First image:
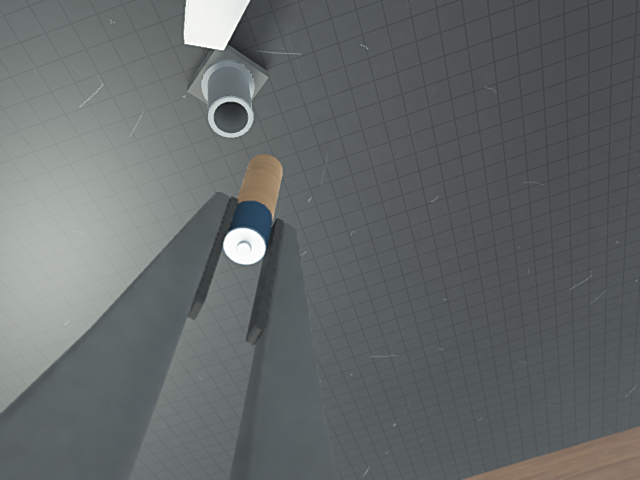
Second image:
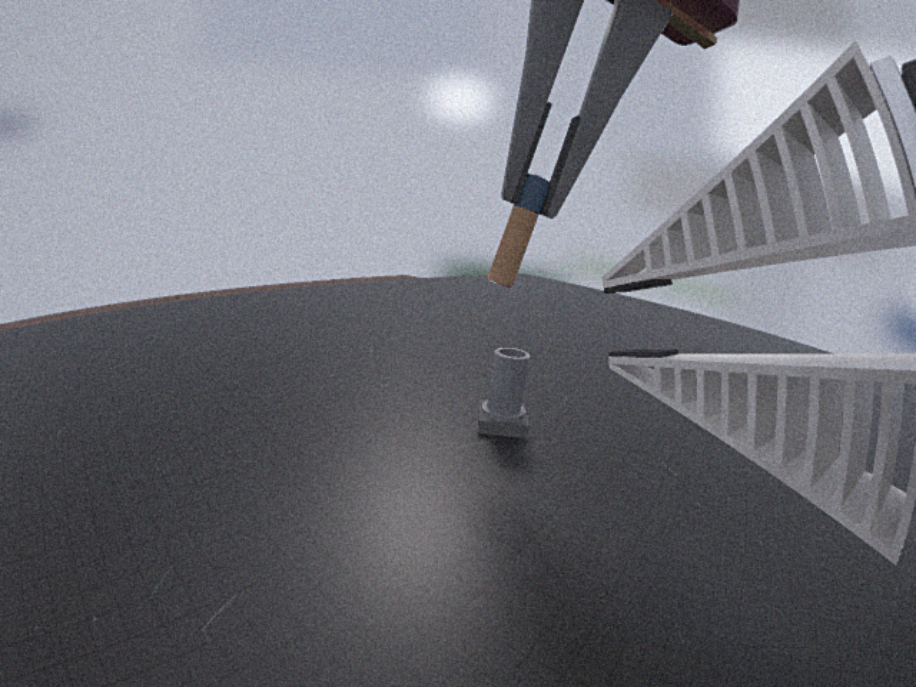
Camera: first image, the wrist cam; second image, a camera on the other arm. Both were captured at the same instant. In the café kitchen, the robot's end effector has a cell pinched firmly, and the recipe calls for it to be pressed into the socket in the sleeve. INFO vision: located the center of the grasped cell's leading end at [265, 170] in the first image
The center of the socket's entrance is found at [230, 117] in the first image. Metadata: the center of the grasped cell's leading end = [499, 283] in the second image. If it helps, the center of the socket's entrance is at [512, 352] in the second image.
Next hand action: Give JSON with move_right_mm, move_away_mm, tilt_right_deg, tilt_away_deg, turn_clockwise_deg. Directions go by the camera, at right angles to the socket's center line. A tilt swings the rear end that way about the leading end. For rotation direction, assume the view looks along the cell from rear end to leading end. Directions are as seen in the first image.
{"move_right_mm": -8.4, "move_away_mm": -4.5, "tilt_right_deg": 10, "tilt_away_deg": 8, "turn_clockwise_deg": 0}
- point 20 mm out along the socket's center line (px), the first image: [233, 146]
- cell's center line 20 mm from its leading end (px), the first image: [256, 200]
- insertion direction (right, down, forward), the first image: [-0.15, -0.61, 0.78]
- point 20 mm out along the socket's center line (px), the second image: [519, 305]
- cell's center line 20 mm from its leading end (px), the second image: [517, 235]
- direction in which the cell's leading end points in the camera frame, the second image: [-0.33, 0.91, 0.26]
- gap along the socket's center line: 28.0 mm
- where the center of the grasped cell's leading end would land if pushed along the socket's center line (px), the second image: [490, 351]
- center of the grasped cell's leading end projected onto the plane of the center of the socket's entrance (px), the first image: [258, 127]
